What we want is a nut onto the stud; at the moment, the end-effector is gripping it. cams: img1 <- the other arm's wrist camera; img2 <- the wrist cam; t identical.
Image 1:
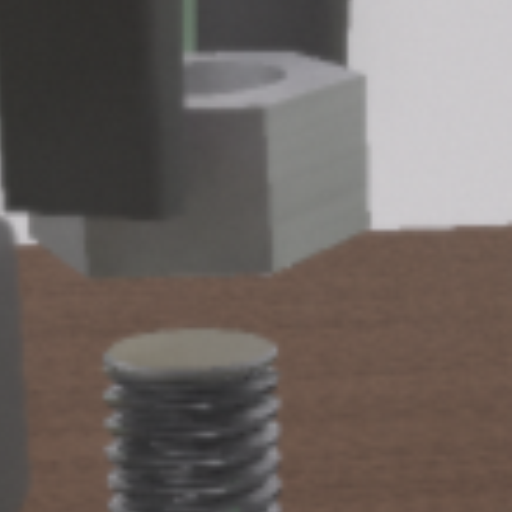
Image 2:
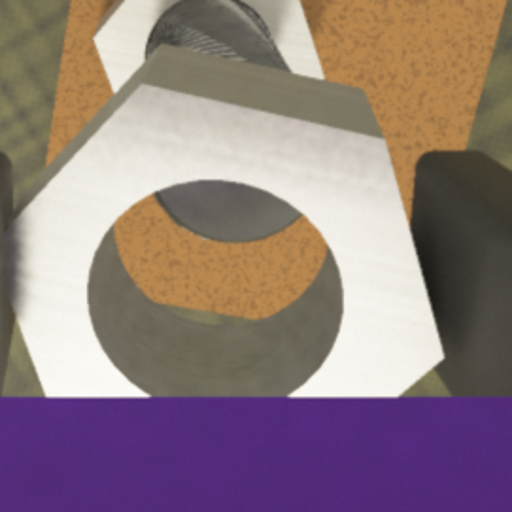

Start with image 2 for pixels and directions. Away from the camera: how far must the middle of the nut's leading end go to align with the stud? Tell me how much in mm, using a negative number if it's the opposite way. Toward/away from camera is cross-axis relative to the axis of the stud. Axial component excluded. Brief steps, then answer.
Image 2: leading end at [220, 227], stud at [237, 160]
Image 1: leading end at [199, 234], stud at [190, 348]
Let g be the gap along the axis, d the offset away from image 2's camera, and s the offset to the right in image 2
s ≈ -3.8 mm
In image 2 it looks 6.8 mm out along the axis: 0.29 g + 0.95 d + 0.05 s = 6.8
In image 1 it looks 14.7 mm out along the axis: 0.97 g - 0.05 d + 0.24 s = 14.7
Solving: g = 16.2 mm, d = 2.4 mm
=> -2.4
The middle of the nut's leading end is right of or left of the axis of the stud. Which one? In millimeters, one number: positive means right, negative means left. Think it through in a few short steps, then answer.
Leading end at [220, 227], stud at [237, 160]
Gap along the axis ≈ 16.2 mm
Pushed straight on, it lands at [212, 184]
Its miss has a component of 29.8 px left
Scale that way ≈ 7.87 px/mm
Offset = 29.8 / 7.87 = 3.8 mm
=> -3.8
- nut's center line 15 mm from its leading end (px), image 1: [192, 120]
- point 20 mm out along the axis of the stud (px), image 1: [186, 200]
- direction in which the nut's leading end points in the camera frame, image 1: [0.04, 0.96, 0.28]
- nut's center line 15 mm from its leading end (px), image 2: [215, 279]
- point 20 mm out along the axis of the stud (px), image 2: [252, 212]
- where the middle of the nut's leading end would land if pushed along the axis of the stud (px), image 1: [202, 355]
